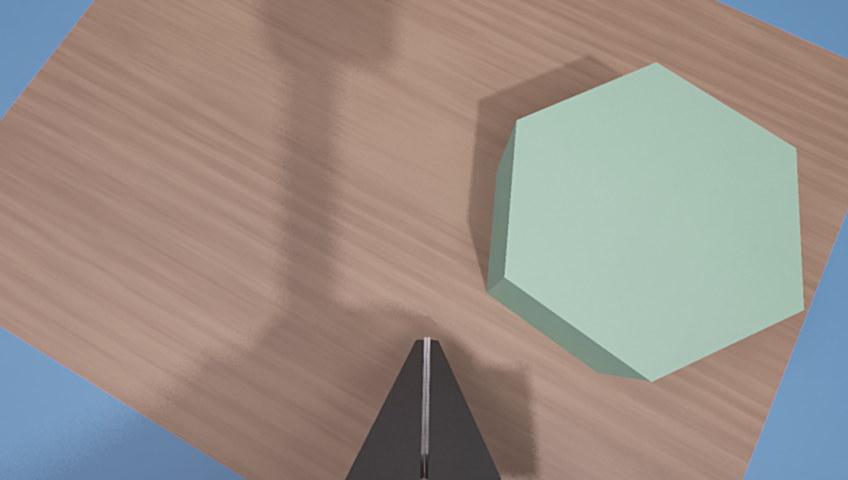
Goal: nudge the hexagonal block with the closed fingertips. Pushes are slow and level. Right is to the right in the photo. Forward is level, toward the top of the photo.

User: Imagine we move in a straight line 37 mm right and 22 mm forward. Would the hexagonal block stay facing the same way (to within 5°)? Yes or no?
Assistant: Yes

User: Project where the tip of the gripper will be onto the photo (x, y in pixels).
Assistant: (553, 271)

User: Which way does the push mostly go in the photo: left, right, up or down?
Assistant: right

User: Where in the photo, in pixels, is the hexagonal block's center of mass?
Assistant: (624, 228)

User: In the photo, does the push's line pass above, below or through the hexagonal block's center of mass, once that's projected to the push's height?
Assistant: Through it

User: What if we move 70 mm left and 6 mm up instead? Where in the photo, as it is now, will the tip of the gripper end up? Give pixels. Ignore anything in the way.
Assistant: (167, 349)

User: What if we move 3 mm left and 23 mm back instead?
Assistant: (417, 437)

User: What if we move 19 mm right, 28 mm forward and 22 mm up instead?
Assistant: (502, 235)
